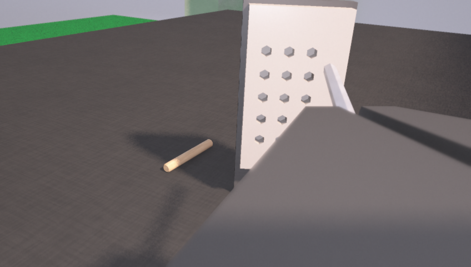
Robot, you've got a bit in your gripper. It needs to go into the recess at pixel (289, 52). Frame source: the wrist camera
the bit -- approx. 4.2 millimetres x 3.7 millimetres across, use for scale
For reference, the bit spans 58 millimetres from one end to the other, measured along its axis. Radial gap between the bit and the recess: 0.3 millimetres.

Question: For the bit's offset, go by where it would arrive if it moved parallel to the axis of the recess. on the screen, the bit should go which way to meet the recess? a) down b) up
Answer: a

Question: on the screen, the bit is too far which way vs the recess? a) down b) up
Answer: b

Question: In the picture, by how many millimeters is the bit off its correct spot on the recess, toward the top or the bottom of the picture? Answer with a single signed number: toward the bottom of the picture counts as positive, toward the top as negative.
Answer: -2.2 mm

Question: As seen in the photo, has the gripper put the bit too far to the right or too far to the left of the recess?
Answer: It has put it too far to the right.

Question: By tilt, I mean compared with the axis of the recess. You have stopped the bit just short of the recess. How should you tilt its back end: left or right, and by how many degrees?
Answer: Right, 8°

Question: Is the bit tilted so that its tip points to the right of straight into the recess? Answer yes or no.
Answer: yes

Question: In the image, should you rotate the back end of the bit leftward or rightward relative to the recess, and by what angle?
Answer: Rightward, 8°
